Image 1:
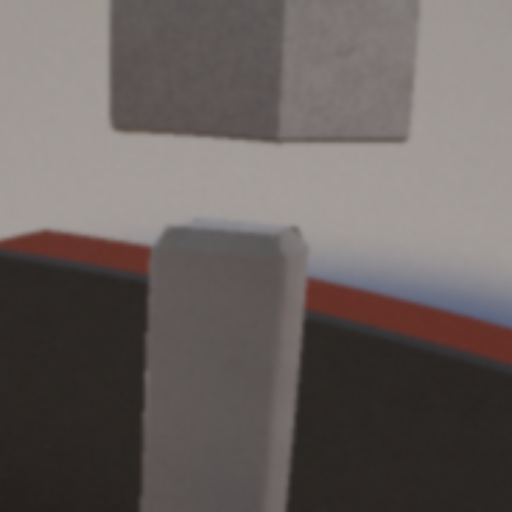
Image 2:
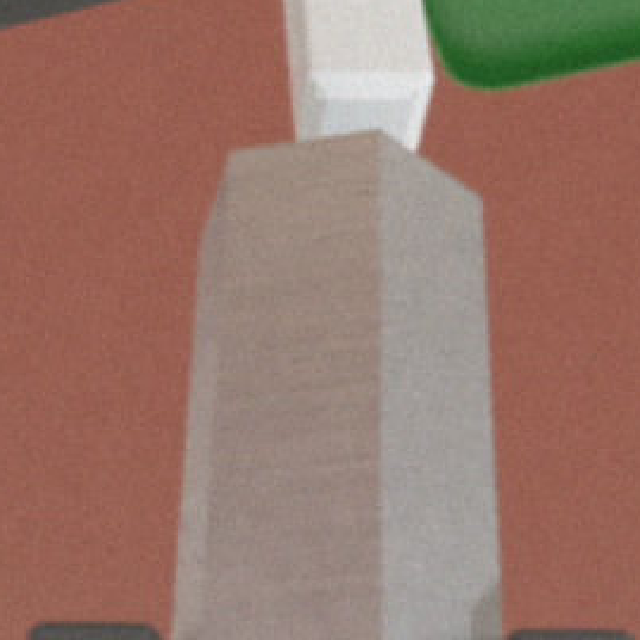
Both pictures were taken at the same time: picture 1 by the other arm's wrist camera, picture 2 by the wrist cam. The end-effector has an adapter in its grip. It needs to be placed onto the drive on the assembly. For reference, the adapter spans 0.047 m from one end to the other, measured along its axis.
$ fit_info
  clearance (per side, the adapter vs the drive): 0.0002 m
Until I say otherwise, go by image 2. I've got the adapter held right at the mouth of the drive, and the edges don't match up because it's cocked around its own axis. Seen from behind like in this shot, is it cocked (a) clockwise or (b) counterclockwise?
b
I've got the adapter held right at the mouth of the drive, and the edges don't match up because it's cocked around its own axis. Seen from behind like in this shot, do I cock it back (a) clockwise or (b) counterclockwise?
a
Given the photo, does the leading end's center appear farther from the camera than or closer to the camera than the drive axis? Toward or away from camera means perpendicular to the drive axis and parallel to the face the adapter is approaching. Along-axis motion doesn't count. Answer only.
farther
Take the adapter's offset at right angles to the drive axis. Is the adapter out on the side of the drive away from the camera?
Yes
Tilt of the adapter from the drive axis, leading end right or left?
right
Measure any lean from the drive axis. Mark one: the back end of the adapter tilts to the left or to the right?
left
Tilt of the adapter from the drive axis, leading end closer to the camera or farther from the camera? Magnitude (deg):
1° farther
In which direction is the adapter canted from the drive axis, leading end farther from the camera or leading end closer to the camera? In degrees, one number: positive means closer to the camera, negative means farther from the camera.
-1
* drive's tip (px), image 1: (234, 225)
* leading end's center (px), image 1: (251, 125)
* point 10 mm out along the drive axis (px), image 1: (243, 88)
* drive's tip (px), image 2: (364, 128)
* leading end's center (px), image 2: (338, 216)
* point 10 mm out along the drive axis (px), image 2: (377, 235)
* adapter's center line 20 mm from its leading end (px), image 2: (334, 455)
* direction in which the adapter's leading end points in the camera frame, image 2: [0.01, -0.84, 0.54]
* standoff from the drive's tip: 7.4 mm
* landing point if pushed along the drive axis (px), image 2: (329, 139)
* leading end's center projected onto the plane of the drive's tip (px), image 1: (244, 230)
